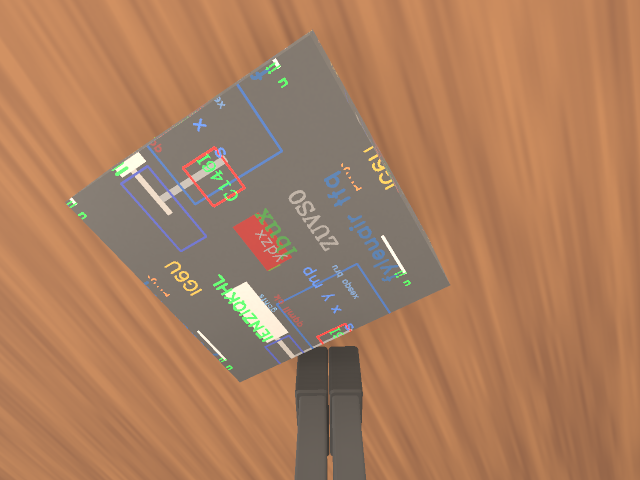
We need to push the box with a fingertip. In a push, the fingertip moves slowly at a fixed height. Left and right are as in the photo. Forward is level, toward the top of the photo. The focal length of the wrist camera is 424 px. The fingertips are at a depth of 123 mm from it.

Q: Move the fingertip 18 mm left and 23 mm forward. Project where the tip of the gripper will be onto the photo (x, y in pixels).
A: (260, 316)

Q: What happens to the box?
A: It slides, and turns clockwise by about 20° (seen from above).

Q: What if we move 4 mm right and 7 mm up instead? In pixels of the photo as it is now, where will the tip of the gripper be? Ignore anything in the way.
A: (345, 398)

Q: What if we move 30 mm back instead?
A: (327, 446)
